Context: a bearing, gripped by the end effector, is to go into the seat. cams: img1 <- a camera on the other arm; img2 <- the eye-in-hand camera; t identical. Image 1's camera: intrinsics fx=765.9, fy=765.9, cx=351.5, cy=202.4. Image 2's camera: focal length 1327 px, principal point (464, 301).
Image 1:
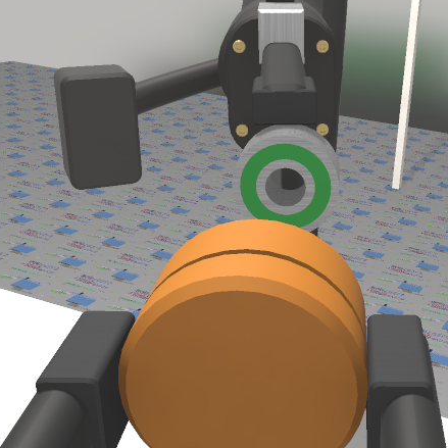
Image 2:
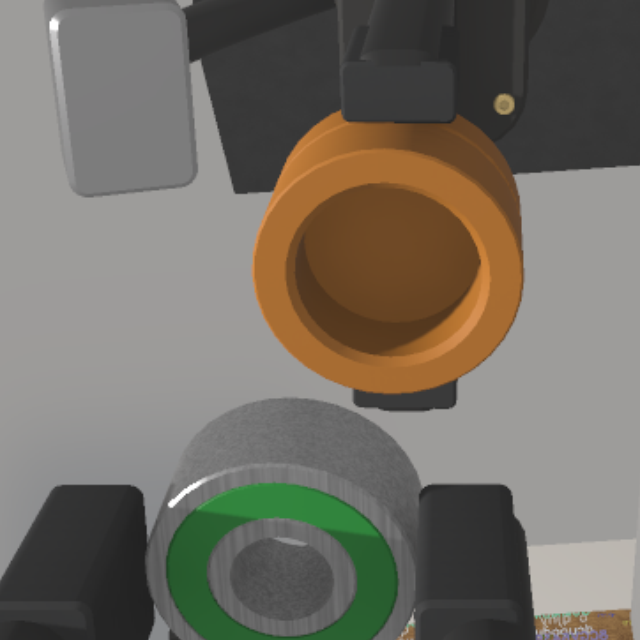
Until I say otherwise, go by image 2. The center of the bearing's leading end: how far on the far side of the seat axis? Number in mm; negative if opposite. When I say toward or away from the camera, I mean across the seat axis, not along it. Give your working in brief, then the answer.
Image 2: leading end at (298, 506), seat at (387, 278)
Image 1: leading end at (285, 187), seat at (259, 316)
Let g be the gap along the axis, d the offset away from image 2's camera, and s the offset to the right in image 2
s ≈ -5.3 mm
In image 2 it looks 25.0 mm out along the axis: 0.44 g + 0.9 d + 0.03 s = 25.0
In image 1 it looks -1.0 mm across the axis (right is positive): 0.91 d + 0.42 s = -1.0
Solving: g = 54.4 mm, d = 1.3 mm
So: 1.3

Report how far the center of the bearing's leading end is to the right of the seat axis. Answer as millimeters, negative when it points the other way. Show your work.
Leading end at (298, 506), seat at (387, 278)
Gap along the axis ≈ 54.8 mm
Pushed straight in, it lands at (349, 279)
Its miss has a component of 37.8 px to the left
Scale that way ≈ 7.12 px/mm
Offset = 37.8 / 7.12 = 5.3 mm
So: -5.3
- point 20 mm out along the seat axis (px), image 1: (271, 268)
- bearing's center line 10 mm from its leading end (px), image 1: (288, 174)
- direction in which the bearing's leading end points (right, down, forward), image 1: [0.00, 0.35, -0.94]
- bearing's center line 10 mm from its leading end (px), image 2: (284, 566)
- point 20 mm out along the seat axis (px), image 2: (376, 345)
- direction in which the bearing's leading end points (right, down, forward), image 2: [0.02, -0.45, 0.89]
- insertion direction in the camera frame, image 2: [0.02, -0.45, 0.89]
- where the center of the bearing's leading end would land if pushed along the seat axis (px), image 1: (260, 289)
